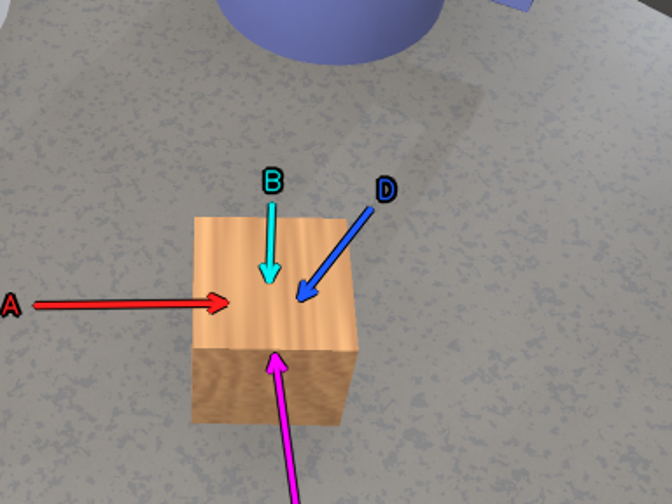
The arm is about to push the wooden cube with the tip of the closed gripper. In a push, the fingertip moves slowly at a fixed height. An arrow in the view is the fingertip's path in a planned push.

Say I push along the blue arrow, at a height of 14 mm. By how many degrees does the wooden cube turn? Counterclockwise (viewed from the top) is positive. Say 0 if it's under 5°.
-13
